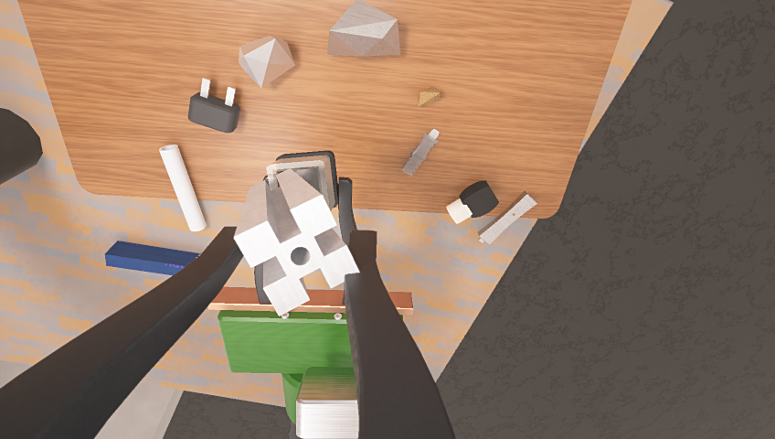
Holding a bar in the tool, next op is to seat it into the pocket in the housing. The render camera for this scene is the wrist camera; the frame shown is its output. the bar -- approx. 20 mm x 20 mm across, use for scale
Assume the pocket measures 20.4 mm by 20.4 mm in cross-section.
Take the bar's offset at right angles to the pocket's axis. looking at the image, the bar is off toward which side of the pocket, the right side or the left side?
the left side

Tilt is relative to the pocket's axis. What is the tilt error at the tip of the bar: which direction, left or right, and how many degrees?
Left, 17°

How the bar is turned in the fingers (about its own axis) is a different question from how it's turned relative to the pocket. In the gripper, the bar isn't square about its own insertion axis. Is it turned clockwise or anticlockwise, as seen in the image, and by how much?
anticlockwise, 26°

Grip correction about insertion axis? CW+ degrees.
+26°

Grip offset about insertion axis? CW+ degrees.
-26°

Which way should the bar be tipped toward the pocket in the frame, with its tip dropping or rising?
rising

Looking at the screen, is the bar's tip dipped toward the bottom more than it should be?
Yes

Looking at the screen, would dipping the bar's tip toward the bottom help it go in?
No

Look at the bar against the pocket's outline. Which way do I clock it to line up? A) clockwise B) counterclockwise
A

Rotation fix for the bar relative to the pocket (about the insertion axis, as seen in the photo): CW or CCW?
CW
